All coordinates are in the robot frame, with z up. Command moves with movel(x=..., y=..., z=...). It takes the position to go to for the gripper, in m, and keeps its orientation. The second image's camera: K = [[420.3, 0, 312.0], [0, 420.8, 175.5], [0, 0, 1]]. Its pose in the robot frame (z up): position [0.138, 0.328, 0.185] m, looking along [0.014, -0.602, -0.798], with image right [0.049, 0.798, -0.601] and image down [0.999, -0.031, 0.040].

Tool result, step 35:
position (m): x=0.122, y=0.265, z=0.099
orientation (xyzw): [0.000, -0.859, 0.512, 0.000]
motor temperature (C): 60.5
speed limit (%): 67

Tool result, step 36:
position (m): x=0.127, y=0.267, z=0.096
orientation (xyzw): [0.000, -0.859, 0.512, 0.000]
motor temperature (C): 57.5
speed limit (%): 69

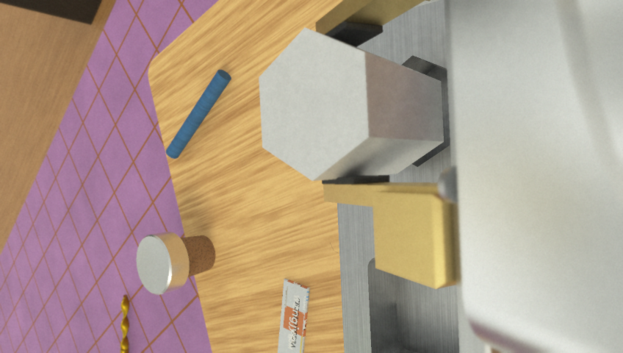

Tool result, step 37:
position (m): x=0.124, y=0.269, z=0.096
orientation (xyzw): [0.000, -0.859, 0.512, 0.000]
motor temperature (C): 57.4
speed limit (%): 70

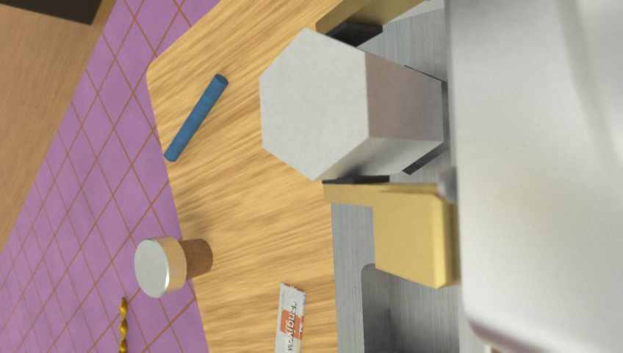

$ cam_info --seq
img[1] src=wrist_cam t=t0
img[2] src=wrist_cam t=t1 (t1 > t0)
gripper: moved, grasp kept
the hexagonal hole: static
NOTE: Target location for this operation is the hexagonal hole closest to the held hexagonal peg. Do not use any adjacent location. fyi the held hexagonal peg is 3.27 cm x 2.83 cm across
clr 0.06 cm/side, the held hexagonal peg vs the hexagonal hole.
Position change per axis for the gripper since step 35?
x=0.002, y=0.004, z=-0.003
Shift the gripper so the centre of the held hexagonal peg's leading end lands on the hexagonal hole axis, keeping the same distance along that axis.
movel(x=0.124, y=0.269, z=0.096)
